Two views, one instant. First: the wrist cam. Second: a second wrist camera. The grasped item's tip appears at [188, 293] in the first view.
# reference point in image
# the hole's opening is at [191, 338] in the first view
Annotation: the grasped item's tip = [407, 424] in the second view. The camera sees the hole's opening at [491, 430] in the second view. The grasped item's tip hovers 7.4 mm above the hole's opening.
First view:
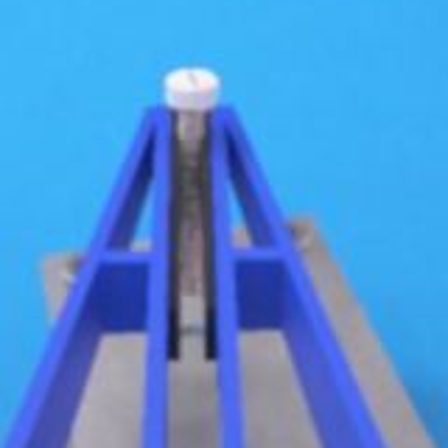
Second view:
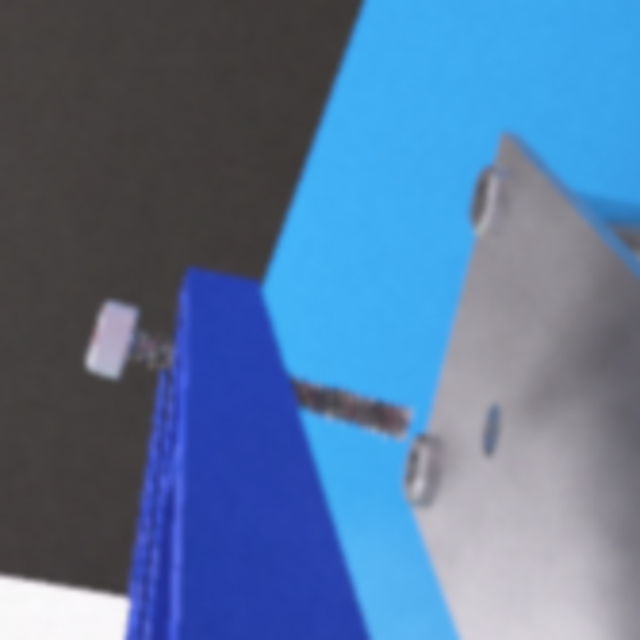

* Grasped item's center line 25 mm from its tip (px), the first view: [192, 92]
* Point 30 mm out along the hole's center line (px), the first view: [189, 119]
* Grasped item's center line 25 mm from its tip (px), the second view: [116, 340]
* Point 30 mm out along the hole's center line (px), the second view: [140, 364]
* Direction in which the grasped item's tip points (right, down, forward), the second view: [0.96, 0.28, 0.00]
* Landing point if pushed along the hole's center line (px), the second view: [492, 440]
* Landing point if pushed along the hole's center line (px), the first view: [188, 344]
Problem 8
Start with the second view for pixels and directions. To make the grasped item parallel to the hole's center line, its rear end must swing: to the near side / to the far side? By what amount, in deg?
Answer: Near side, 5°
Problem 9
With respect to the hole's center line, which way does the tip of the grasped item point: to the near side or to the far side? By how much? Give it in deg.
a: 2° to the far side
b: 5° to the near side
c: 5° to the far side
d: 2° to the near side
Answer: b
